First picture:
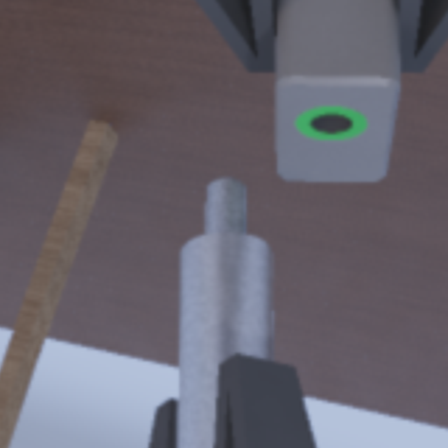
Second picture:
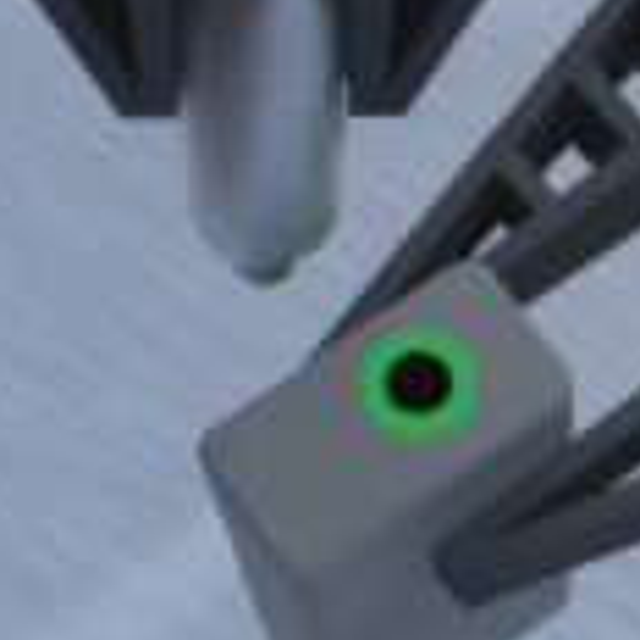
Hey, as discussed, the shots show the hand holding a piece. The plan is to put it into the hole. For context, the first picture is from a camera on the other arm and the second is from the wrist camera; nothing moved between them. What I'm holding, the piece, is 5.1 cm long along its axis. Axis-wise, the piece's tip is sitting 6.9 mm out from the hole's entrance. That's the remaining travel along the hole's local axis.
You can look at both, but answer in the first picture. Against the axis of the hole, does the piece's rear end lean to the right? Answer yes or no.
Yes
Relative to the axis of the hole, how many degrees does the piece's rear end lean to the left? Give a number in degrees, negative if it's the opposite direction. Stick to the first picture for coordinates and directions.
-2
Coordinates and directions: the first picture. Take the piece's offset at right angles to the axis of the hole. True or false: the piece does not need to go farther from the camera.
True
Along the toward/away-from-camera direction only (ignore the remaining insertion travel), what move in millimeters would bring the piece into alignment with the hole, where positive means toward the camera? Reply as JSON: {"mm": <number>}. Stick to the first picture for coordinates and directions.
{"mm": 6}
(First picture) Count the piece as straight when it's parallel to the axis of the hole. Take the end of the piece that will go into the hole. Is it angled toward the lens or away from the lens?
Away from the lens
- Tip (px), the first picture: (226, 184)
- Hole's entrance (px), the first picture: (331, 123)
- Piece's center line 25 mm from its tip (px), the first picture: (226, 350)
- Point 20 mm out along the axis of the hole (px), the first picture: (331, 259)
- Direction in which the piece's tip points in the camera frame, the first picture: [-0.04, -0.93, 0.36]
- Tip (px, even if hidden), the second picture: (264, 261)
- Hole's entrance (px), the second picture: (418, 383)
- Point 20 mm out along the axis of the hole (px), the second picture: (404, 284)
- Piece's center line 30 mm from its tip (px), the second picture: (262, 76)
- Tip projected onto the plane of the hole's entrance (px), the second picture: (273, 295)
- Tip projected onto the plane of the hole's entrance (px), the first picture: (228, 140)
